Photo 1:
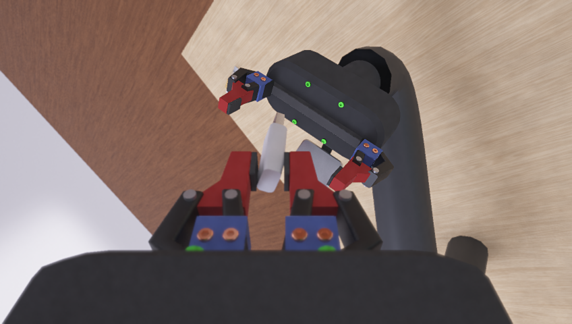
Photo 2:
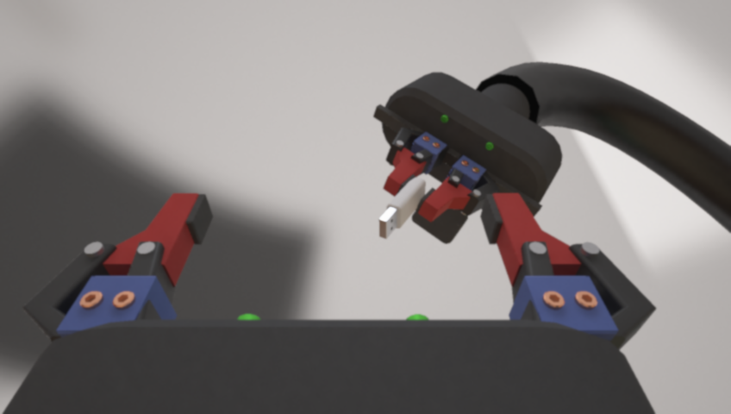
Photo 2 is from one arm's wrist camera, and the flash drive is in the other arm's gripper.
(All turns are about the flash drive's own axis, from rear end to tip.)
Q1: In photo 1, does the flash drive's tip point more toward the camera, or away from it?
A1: away
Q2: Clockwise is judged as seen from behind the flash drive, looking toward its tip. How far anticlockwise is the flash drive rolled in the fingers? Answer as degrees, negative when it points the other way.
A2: -19
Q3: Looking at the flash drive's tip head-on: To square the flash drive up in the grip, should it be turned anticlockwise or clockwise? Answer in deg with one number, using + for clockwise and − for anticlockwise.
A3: 19
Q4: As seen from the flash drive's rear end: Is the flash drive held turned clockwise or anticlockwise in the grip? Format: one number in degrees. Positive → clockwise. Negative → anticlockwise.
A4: 19
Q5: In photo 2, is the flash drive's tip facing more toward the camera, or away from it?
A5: toward
